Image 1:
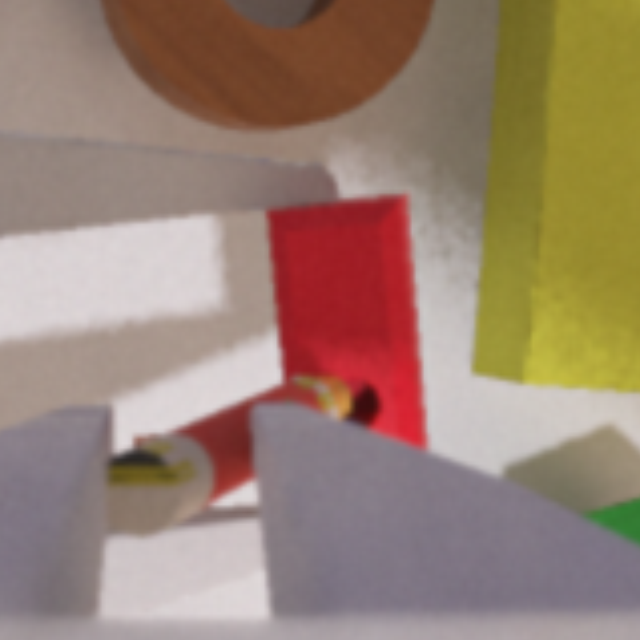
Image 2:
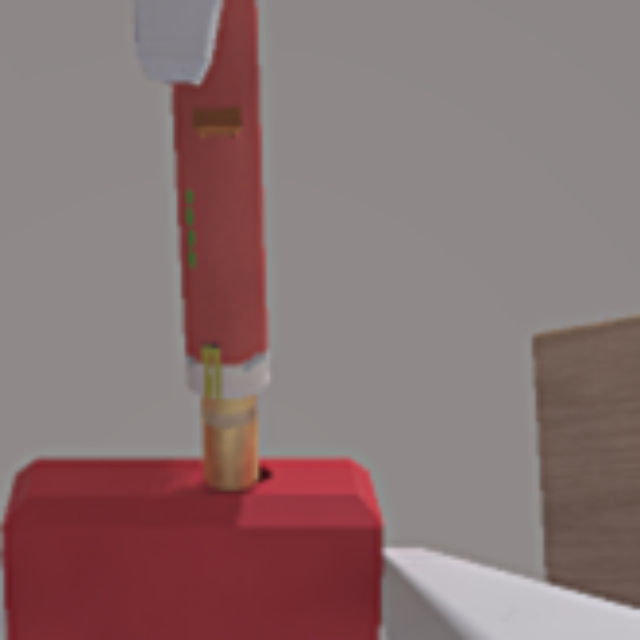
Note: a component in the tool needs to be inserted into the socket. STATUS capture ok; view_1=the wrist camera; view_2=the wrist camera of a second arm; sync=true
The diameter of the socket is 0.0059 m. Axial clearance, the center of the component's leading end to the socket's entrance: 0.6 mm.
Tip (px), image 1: [329, 399]
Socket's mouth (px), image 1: [354, 404]
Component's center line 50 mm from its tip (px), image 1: [177, 474]
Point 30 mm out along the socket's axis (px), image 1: [326, 456]
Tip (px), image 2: [231, 477]
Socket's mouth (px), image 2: [241, 473]
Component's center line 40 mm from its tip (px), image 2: [214, 73]
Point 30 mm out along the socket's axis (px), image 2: [242, 168]
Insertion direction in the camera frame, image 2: [0.00, 0.93, 0.37]
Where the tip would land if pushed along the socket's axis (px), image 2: [231, 483]
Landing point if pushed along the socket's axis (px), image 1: [329, 398]
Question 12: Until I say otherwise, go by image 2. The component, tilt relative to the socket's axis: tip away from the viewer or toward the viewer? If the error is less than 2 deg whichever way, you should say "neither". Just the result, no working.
Away
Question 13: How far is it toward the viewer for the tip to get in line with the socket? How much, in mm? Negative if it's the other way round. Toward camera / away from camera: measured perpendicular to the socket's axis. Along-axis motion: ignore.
-3
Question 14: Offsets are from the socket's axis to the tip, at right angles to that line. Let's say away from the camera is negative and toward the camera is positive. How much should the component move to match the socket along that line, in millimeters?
-3 mm
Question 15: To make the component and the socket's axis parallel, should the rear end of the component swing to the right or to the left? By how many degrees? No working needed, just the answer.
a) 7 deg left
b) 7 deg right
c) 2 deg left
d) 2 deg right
d
